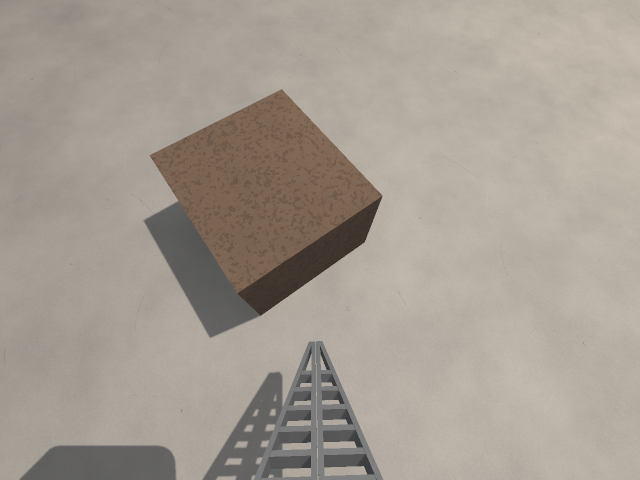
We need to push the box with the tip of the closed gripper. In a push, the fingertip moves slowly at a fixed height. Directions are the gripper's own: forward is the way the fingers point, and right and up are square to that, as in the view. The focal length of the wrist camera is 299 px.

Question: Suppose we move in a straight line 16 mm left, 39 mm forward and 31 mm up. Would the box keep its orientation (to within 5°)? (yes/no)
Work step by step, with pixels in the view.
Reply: The push goes from (315, 344) to (279, 231).
In the view, it goes mostly up.
The center of mass is at (271, 204). Projected to the push's height, it's at (265, 184).
The push's line passes through the center of mass.
Pushing up, through the center of mass, slides it with almost no turn.
Answer: yes

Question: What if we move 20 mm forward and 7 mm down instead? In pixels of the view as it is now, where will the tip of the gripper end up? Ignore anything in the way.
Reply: (315, 321)

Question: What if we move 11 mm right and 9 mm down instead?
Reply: (341, 361)

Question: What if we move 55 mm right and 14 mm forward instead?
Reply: (441, 317)

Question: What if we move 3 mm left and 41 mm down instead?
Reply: (311, 410)
